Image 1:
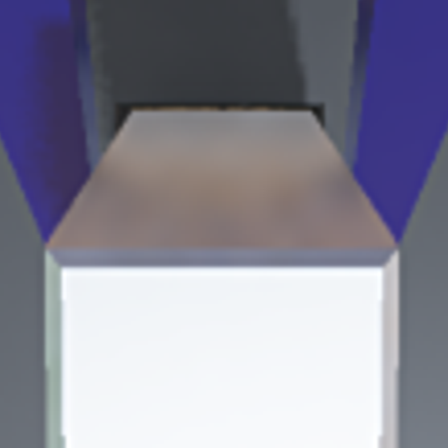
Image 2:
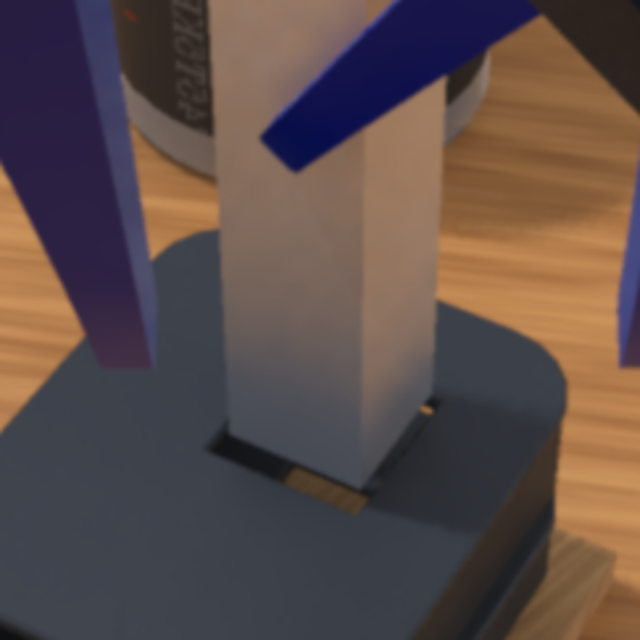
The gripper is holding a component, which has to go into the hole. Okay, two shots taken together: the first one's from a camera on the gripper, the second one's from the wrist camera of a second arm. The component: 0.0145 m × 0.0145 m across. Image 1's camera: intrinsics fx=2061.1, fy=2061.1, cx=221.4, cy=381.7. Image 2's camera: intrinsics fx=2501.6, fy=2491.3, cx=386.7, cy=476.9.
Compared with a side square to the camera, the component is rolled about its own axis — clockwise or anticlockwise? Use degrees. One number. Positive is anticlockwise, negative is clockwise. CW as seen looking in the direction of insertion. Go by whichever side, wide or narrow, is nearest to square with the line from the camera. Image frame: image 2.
-30
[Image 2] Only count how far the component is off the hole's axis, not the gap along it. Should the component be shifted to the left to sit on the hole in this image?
Yes
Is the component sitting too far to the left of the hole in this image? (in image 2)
No
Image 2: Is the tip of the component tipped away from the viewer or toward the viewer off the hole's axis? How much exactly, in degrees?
0 deg
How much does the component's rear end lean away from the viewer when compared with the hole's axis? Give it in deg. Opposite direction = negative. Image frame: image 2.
0
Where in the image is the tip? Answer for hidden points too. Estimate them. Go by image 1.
(221, 197)
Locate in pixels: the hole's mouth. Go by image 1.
(220, 206)
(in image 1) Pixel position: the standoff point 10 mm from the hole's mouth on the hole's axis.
(219, 220)
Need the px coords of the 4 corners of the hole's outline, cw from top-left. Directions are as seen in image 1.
(120, 107), (319, 107), (317, 303), (122, 303)
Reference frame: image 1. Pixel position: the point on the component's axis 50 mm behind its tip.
(221, 286)
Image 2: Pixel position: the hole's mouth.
(323, 425)
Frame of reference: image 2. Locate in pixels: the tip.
(331, 418)
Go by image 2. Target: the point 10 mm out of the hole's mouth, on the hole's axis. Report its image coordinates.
(323, 355)
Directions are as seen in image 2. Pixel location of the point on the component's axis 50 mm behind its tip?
(331, 16)
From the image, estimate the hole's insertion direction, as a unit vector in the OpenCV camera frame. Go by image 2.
[-0.02, 0.65, 0.76]
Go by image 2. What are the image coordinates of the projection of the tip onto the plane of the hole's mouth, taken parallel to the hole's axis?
(331, 429)
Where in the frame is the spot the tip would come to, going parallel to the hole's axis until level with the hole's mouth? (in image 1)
(222, 195)
